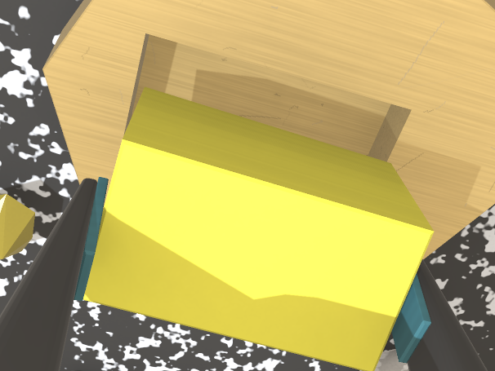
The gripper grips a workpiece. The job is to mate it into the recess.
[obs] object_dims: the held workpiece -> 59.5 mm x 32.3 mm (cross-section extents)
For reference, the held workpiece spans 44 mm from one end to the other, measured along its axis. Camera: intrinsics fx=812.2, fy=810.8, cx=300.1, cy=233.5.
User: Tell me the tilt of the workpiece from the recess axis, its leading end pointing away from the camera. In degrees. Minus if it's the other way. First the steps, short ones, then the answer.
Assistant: If it were straight, the workpiece would be seen about 37° from end-on
It's seen about 19° from end-on
Its back end leans 37 - 19 = 18° towards the camera, so its leading end points away from the camera
Answer: 18
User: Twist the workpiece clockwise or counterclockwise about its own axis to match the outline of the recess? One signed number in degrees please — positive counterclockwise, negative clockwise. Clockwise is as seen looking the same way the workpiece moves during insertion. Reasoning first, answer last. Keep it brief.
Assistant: Across its leading end, its midline runs from (129, 153) to (364, 222)
Matched to the recess, that would run from (128, 157) to (365, 218)
So it's rolled about 2° clockwise
Answer: 2
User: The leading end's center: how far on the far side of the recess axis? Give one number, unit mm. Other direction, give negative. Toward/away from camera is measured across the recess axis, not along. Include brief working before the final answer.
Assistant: Leading end at (250, 188), recess at (260, 136)
Gap along the axis ≈ 13.4 mm
Pushed straight in, it lands at (253, 156)
Its miss has a component of 20.4 px away from the camera
Scale that way ≈ 3.36 px/mm
Offset = 20.4 / 3.36 = 6.1 mm
Answer: 6.1
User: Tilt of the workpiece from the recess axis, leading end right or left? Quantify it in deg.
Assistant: left, 3°
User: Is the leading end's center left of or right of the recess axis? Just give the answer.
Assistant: left
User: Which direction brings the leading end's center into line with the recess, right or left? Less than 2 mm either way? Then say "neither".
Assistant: neither
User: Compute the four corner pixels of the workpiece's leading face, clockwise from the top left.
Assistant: (146, 89), (387, 164), (342, 277), (112, 213)
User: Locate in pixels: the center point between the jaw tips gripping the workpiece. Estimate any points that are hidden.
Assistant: (253, 235)
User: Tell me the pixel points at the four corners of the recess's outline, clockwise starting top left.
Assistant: (145, 33), (411, 109), (357, 223), (118, 162)
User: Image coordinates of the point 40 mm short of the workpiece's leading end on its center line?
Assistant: (256, 257)
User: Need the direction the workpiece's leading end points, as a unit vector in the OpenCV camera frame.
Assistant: [-0.09, -0.38, 0.92]
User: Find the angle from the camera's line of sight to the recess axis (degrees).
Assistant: 33°
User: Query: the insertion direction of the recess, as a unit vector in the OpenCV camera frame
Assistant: [0.01, -0.65, 0.76]
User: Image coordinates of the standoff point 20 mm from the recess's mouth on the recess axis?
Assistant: (257, 185)
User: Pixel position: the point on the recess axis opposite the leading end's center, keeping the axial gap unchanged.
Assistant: (258, 168)
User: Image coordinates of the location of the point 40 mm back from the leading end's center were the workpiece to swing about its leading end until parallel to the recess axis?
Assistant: (239, 309)
